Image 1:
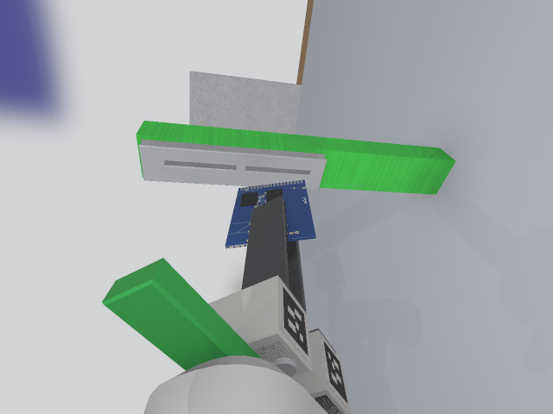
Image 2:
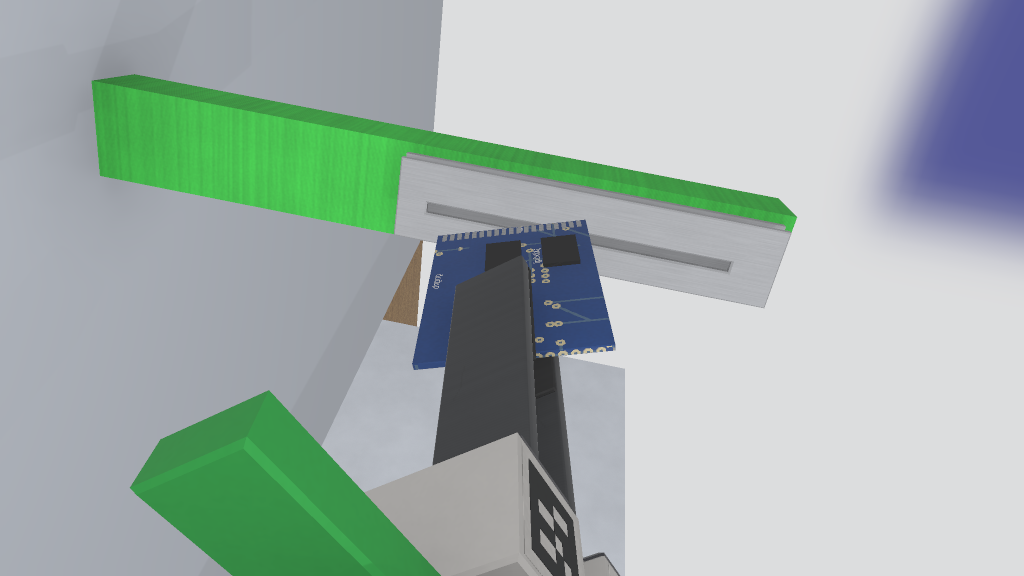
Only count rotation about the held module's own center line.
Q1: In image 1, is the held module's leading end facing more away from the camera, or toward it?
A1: Away
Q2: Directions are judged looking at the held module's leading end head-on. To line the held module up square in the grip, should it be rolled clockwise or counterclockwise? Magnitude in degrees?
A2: Clockwise, 21°
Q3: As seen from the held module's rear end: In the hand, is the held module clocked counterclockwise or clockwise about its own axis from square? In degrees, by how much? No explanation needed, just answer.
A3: Clockwise, 21°
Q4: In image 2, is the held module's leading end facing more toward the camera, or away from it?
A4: Away
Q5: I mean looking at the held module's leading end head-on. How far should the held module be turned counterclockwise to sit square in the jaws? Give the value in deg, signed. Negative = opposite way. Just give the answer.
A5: -21
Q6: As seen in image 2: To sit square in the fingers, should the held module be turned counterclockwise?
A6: Yes
